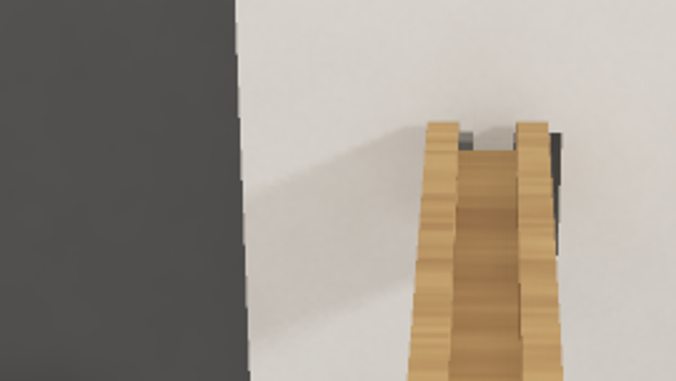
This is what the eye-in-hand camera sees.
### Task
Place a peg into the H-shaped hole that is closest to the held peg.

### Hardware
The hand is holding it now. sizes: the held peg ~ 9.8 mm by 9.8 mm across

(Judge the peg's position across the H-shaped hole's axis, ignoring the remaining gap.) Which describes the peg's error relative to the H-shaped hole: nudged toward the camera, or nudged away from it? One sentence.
It's nudged toward the camera.

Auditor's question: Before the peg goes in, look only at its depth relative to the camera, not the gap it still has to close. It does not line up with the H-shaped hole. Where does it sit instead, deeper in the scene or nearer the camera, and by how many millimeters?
Nearer the camera, 2 mm
